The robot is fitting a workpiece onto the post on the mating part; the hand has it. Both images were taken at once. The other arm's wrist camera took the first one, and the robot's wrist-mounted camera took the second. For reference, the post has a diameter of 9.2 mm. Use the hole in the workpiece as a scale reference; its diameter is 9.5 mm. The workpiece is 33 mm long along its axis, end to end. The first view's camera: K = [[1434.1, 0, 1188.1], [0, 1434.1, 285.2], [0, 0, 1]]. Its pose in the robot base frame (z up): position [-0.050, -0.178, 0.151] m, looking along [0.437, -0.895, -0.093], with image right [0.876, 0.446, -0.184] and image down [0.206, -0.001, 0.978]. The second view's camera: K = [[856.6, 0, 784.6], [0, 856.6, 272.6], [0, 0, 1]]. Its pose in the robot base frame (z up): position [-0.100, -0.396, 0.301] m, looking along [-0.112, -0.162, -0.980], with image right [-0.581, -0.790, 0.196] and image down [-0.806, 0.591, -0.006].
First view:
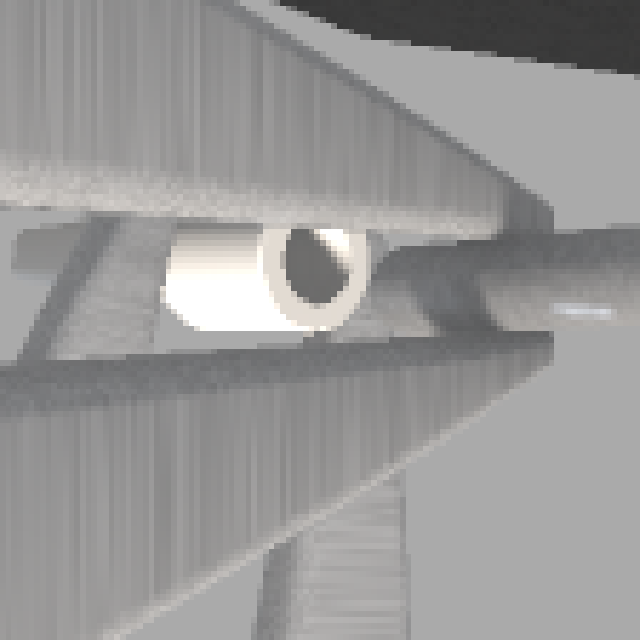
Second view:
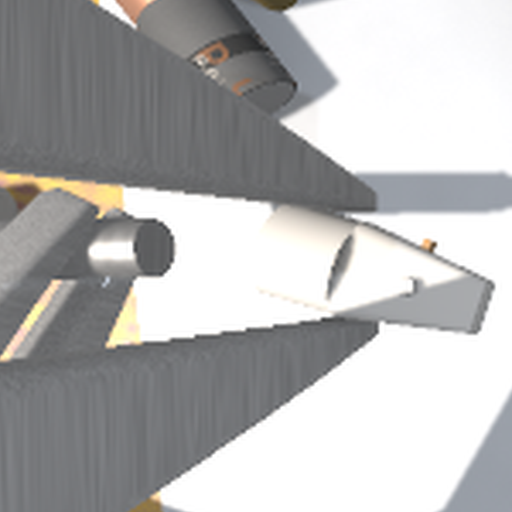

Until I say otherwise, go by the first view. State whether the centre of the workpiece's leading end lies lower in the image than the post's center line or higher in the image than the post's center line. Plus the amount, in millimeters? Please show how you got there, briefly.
Leading end at (318, 260), post at (413, 291)
Gap along the axis ≈ 16.7 mm
Pushed straight on, it lands at (419, 251)
Its miss has a component of 39.1 px toward the top of the picture
Scale that way ≈ 9.84 px/mm
Offset = 39.1 / 9.84 = 4.0 mm
Answer: 4.0 mm higher

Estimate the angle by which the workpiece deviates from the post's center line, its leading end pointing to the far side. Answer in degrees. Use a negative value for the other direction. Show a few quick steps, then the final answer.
Leading end at (318, 260)
30 mm back along its center line: (78, 258)
If it were straight, that would be at (158, 274)
The difference has a component of 84.2 px to the near side
At about 9.77 px/mm, that's 84.2 / 9.77 = 8.6 mm
Its rear end leans asin(8.6 / 30) = 17° that way, so its leading end points to the far side
Answer: +17

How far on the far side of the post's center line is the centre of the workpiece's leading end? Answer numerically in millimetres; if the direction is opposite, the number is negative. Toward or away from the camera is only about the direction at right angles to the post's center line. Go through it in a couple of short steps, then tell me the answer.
The first view: leading end at (318, 260), post at (413, 291)
The second view: leading end at (280, 247), post at (155, 248)
Let g be the gap along the axis, d the offset away from the first view's camera, and s the offset downward in the first view
s ≈ -4.0 mm
In the first view it looks 8.7 mm out along the axis: 0.57 g - 0.82 d - 0.02 s = 8.7
In the second view it looks 16.1 mm out along the axis: 0.82 g + 0.16 d - 0.55 s = 16.1
Solving: g = 16.7 mm, d = 1.1 mm
Answer: +1.1

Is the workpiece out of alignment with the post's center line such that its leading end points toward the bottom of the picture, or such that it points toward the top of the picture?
Down
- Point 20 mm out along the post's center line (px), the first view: (292, 299)
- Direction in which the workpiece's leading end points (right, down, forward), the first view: [0.99, 0.01, -0.17]
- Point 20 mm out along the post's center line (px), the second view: (286, 247)
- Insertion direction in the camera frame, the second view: [-1.00, 0.01, -0.03]
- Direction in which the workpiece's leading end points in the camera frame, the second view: [-0.96, -0.29, -0.03]
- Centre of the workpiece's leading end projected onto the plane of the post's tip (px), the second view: (173, 248)
